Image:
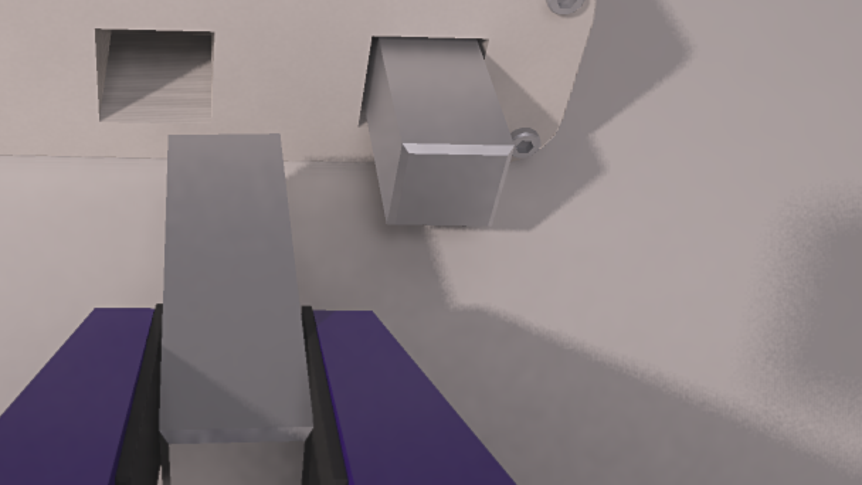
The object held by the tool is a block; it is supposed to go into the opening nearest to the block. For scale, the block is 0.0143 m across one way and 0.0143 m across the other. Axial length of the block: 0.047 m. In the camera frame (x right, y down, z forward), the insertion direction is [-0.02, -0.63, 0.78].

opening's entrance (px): (155, 78)
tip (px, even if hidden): (223, 173)
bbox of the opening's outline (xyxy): [94, 28, 214, 124]
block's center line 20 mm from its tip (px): (228, 282)
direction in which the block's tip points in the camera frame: [-0.04, -0.59, 0.80]
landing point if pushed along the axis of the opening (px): (222, 87)
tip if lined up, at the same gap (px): (149, 163)

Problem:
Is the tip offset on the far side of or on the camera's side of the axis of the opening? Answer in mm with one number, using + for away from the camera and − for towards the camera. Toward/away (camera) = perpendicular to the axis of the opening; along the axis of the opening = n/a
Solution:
1.3

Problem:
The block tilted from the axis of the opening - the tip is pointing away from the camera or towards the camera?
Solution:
away

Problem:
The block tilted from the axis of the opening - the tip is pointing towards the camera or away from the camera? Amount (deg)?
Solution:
2° away

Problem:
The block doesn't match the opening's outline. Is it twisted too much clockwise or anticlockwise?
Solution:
anticlockwise

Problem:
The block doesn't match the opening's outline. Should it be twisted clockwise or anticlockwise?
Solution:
clockwise
